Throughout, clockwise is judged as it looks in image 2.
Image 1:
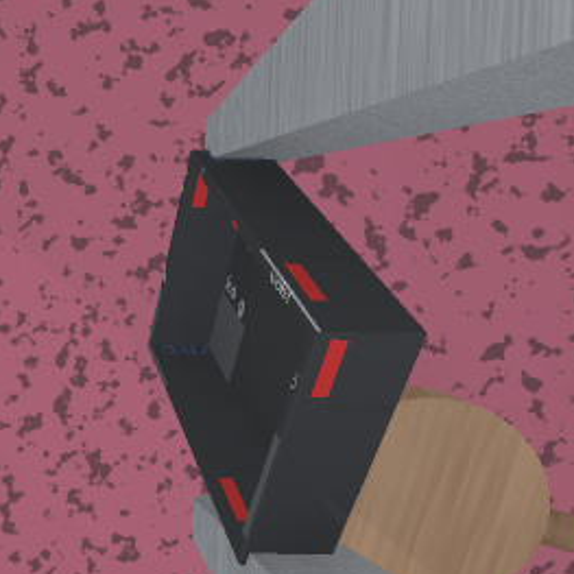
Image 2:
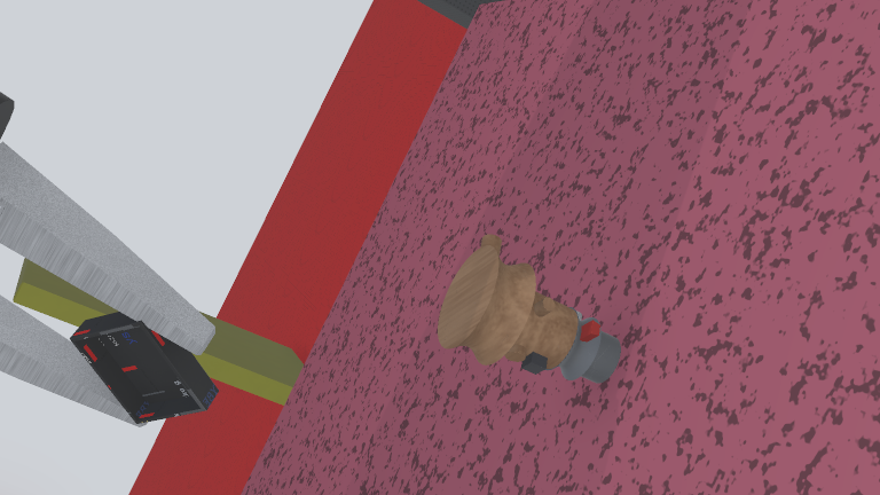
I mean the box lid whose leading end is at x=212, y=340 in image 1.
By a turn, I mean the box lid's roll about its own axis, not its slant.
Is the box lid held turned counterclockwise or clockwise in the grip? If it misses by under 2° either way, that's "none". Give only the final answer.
Clockwise
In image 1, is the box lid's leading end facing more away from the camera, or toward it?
Toward
